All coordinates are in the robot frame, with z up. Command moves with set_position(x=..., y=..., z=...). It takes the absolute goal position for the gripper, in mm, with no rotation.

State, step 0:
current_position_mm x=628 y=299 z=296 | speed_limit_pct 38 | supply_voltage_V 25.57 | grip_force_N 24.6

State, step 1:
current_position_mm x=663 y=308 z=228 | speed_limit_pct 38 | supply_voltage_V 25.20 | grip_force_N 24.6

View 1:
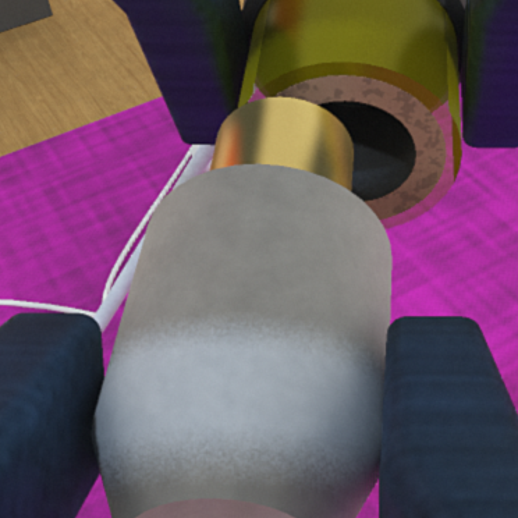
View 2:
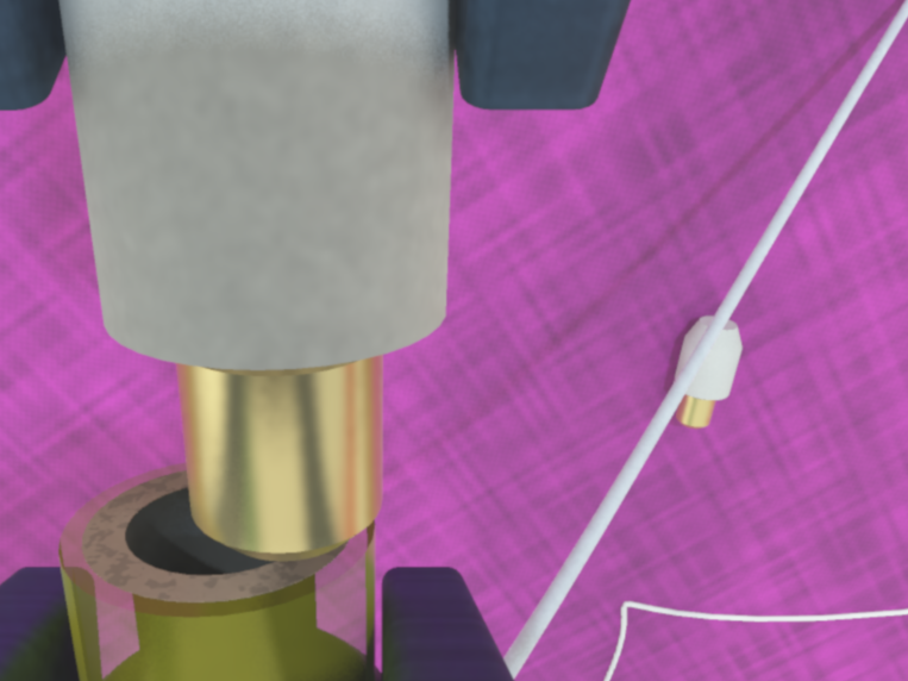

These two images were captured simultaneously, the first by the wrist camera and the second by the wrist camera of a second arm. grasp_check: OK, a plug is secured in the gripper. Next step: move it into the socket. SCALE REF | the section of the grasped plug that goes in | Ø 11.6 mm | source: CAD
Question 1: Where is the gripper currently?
x=663 y=308 z=228
